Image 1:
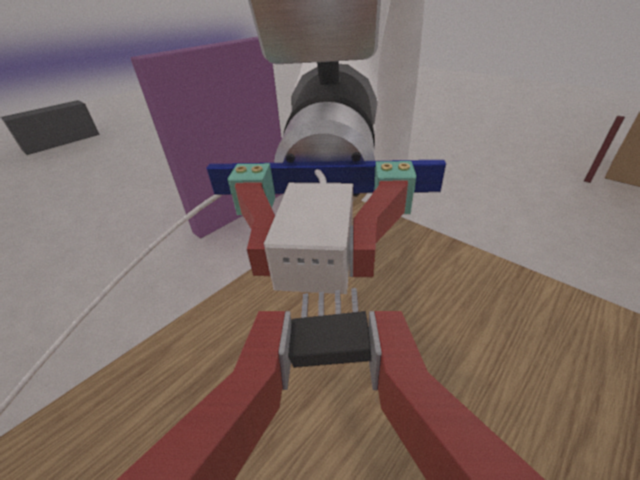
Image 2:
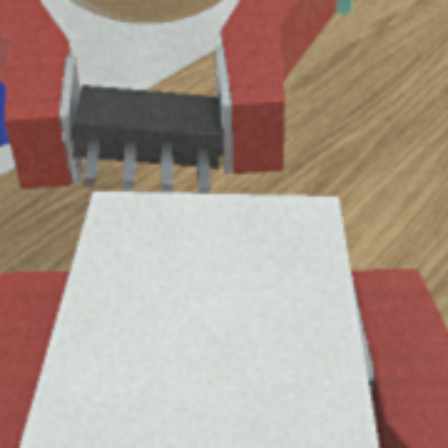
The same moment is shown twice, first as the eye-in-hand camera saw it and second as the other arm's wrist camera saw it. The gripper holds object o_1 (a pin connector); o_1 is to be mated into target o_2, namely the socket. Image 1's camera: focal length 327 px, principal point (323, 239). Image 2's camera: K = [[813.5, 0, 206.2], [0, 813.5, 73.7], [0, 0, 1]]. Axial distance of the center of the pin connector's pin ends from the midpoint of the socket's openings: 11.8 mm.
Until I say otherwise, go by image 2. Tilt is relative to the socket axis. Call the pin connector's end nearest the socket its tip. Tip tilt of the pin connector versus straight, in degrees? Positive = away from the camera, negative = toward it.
-3°
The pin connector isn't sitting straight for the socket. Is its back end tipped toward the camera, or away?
Away
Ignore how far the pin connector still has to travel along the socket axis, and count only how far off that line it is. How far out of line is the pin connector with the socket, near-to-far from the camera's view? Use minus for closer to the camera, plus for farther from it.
+3 mm
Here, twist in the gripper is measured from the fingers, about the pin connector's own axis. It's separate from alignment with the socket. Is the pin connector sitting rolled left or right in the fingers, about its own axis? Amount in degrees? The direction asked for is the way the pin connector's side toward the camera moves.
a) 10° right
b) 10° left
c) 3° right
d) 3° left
a
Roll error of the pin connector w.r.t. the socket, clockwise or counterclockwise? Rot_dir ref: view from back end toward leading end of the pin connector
counterclockwise
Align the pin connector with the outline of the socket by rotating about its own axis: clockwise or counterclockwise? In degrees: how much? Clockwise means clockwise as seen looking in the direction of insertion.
clockwise, 8°
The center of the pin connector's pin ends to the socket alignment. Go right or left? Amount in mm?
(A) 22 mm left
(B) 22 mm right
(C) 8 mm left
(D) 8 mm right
D
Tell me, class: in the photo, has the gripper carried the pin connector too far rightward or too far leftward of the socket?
It has carried it too far leftward.
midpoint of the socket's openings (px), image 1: (308, 261)
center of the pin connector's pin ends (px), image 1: (329, 292)
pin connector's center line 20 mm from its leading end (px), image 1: (329, 350)
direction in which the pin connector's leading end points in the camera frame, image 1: [0.01, -0.65, 0.76]
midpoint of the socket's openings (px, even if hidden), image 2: (208, 234)
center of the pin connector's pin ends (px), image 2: (147, 186)
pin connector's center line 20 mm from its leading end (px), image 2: (148, 114)
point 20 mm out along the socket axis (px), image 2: (215, 142)
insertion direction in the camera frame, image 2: [-0.05, 0.46, -0.88]
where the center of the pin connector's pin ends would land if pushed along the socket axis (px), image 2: (136, 245)
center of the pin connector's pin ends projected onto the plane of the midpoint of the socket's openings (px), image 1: (333, 266)
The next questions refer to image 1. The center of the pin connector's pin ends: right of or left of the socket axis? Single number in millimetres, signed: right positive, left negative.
9
